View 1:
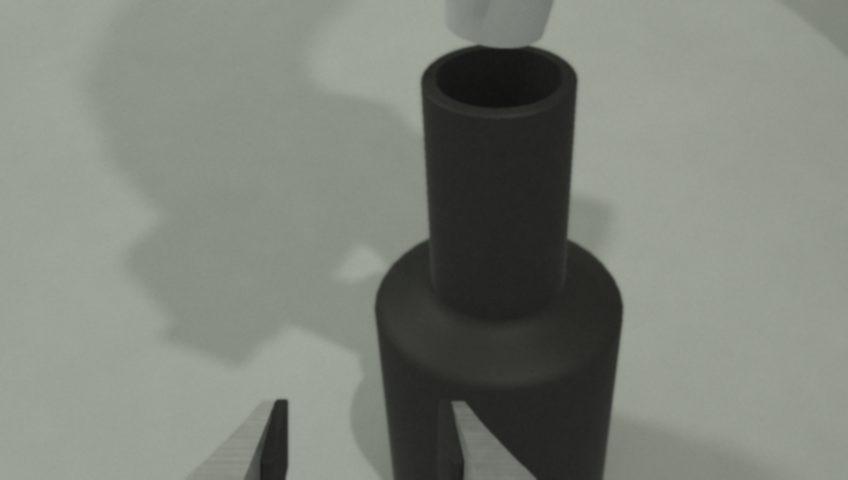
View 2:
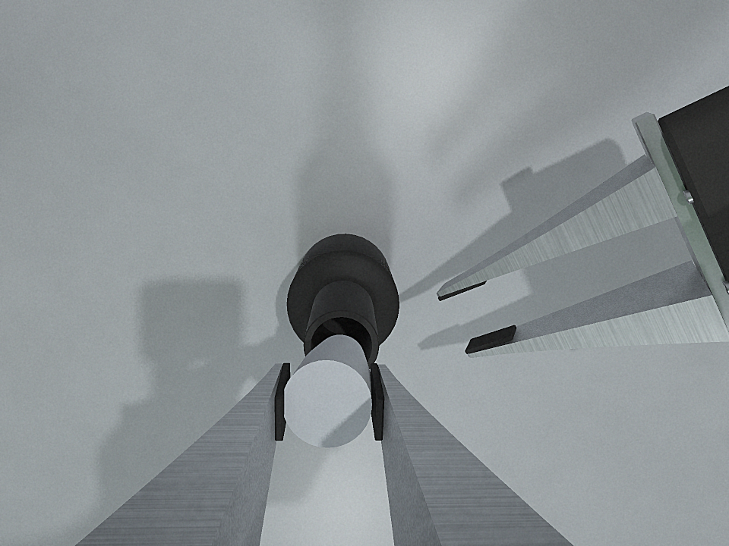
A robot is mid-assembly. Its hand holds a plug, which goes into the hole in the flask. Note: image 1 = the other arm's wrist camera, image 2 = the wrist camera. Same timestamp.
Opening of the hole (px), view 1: [498, 76]
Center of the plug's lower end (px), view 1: [494, 25]
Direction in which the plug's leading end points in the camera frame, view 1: [-0.09, 0.78, 0.62]
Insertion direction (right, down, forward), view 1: [0.05, 0.79, 0.62]
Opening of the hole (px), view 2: [341, 346]
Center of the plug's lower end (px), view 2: [340, 358]
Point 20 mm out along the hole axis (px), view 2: [340, 368]
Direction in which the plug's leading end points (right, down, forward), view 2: [0.03, -0.09, 1.00]
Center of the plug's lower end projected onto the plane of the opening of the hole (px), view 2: [340, 349]
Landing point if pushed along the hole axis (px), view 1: [494, 74]

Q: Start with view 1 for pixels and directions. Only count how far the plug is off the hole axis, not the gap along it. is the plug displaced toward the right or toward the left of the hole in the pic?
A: toward the left

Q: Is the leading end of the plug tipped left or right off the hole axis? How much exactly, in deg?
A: Left, 8°

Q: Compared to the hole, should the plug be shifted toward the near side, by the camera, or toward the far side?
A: Toward the near side, 0.6 mm.

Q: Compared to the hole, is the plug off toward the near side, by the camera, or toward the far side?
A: Toward the far side, 0.6 mm.

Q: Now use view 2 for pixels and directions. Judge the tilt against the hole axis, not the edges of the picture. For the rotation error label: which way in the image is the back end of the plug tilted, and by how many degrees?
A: Left, 4°
